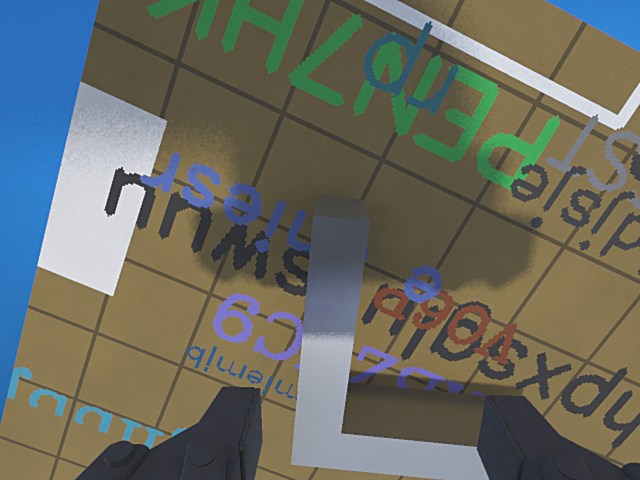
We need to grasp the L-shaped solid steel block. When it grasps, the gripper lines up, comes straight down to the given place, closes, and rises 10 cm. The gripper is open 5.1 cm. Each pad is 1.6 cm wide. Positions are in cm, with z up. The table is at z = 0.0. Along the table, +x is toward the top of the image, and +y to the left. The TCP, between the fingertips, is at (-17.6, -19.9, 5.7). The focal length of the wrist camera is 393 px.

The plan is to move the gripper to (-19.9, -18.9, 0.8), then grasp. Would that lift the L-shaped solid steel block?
Yes

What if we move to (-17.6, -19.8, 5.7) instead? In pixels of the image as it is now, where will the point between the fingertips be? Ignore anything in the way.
(363, 418)

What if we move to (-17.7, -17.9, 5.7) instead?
(284, 420)
